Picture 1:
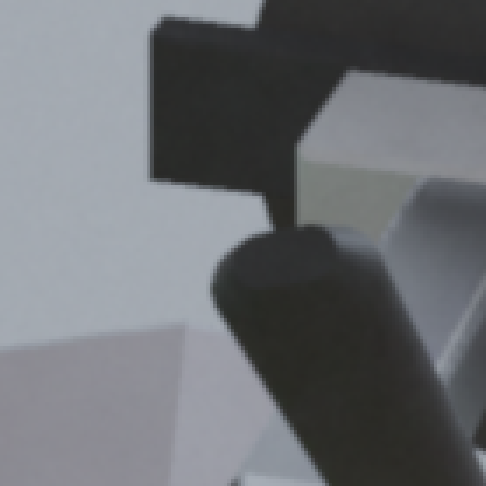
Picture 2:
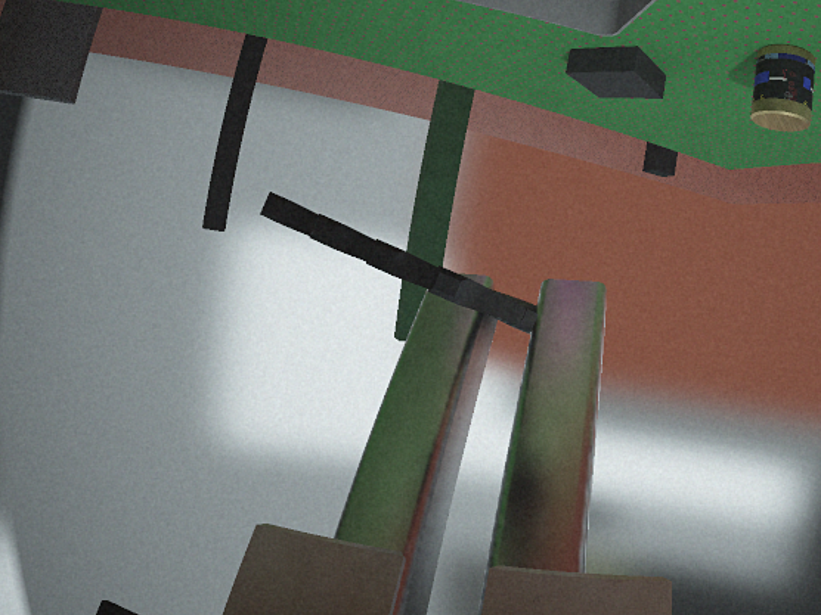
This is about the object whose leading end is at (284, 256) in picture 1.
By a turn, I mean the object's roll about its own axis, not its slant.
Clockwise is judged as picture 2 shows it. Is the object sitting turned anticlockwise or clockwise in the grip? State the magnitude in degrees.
clockwise, 18.8°
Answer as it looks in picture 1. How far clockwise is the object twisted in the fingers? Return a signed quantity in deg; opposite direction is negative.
-18.8
